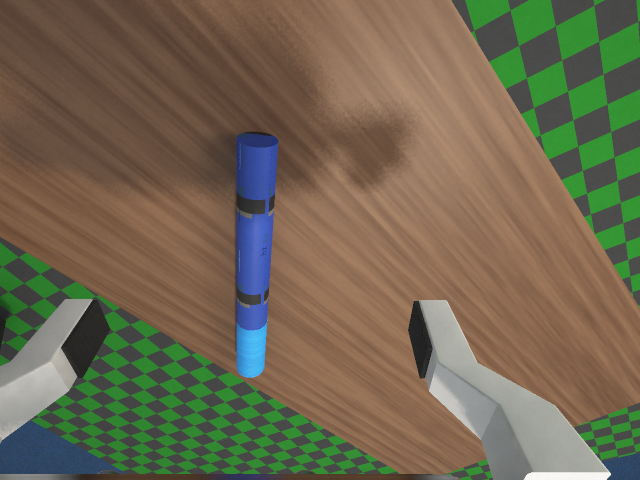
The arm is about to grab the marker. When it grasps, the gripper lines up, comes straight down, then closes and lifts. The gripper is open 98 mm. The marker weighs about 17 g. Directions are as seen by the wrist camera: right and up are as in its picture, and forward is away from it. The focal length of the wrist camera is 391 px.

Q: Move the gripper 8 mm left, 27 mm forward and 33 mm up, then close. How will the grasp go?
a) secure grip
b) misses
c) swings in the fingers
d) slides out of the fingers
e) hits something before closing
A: b

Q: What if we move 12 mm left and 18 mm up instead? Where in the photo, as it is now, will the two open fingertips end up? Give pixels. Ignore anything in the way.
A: [66, 257] and [372, 258]

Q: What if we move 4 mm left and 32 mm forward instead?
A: [139, 299] and [382, 299]

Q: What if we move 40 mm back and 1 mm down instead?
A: [2, 354] and [453, 355]

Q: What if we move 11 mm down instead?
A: [104, 347] and [410, 348]

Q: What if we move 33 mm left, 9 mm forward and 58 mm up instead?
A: [21, 140] and [307, 142]

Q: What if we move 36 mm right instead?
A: [217, 314] and [522, 315]

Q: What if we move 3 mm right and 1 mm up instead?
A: [115, 311] and [421, 311]
